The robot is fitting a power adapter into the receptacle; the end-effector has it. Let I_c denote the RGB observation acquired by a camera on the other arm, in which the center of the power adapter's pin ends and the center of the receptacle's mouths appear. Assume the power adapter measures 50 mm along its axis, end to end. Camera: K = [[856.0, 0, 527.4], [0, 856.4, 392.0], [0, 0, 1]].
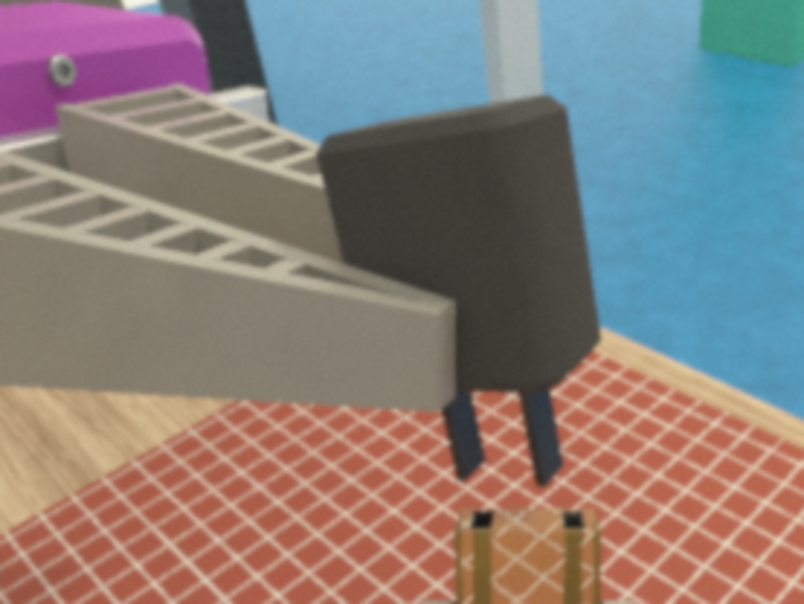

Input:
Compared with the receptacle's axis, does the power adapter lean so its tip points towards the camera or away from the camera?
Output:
Away

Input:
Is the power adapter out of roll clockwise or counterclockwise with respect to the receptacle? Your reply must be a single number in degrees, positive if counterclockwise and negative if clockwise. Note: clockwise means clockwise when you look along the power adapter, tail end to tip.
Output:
-27

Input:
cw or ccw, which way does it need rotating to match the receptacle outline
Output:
ccw

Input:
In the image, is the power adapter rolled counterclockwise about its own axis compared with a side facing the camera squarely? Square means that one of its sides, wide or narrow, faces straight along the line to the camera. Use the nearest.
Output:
No

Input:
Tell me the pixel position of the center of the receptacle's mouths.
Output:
[527, 519]

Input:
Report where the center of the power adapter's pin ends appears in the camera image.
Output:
[510, 475]

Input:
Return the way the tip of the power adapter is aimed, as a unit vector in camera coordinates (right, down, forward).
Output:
[0.17, 0.92, 0.36]

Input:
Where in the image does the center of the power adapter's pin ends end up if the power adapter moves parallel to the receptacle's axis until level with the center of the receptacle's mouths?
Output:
[510, 513]

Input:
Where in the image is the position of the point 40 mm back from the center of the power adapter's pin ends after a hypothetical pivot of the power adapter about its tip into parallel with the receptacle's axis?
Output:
[509, 188]
